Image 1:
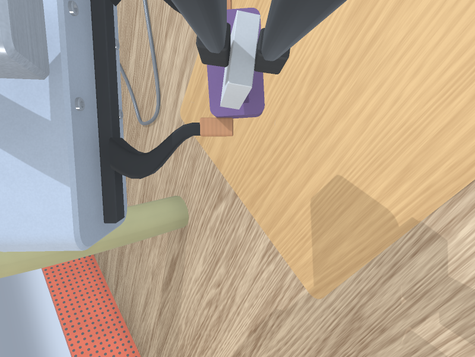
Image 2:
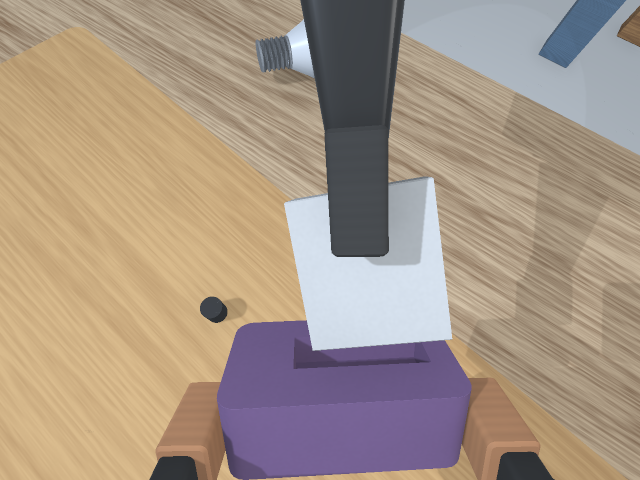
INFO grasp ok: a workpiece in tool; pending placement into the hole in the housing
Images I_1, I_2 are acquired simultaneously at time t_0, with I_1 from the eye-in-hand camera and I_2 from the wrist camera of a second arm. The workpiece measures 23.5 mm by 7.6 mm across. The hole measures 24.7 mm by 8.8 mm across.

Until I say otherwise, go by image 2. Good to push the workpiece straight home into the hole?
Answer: Not yet. Tilt the workpiece's rear end 10.4° right and 9.3° to the near side, pivoting on its leading end. Roll it 10.9° counterclockwise, as seen from its rear end. Move the workpiece 0.0037 m left and 0.0012 m to the far side. Then slide it straight in.
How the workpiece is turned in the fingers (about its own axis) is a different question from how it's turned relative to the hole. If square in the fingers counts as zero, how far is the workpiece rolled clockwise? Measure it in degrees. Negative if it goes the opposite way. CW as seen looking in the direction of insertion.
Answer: -0.4
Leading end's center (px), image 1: [233, 79]
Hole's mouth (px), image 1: [237, 72]
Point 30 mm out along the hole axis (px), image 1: [234, 51]
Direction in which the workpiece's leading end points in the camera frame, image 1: [-0.15, 0.04, 0.99]
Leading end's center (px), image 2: [379, 335]
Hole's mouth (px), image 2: [359, 349]
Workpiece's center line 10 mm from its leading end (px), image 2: [371, 283]
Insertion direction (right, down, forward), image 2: [0.02, 0.93, 0.36]
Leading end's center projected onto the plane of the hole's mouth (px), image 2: [378, 355]
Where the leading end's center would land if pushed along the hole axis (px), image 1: [233, 81]
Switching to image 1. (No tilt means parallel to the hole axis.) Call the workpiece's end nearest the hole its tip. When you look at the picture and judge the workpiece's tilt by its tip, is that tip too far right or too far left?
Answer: The tip is too far left.
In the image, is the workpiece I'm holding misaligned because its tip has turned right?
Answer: No
